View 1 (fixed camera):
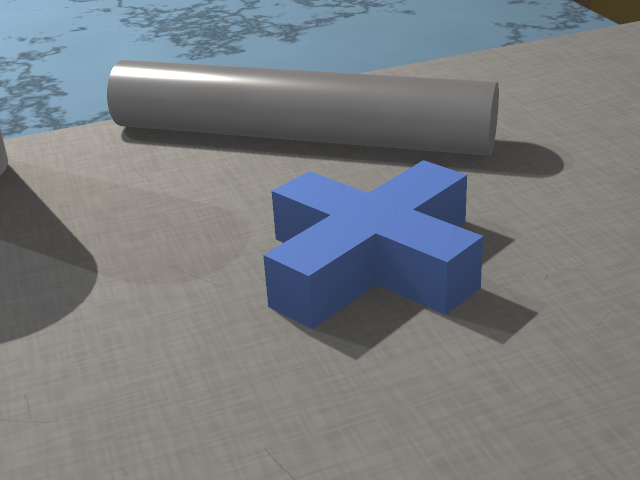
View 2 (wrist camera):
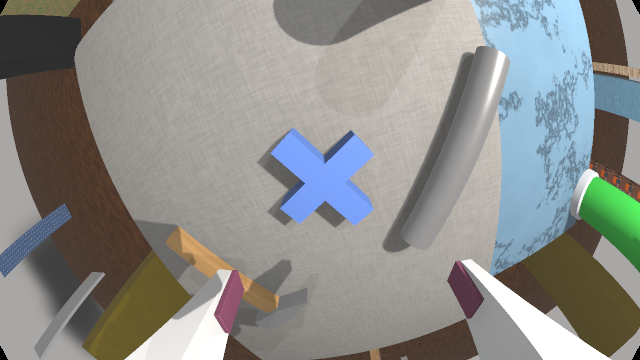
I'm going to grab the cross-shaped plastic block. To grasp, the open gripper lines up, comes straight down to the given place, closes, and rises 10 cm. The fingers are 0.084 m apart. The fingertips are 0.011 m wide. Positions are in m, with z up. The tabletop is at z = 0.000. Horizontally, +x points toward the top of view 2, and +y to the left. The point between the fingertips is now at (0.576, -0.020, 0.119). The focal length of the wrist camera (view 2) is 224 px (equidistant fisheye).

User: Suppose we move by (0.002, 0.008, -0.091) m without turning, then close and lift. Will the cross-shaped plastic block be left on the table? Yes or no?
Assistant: Yes
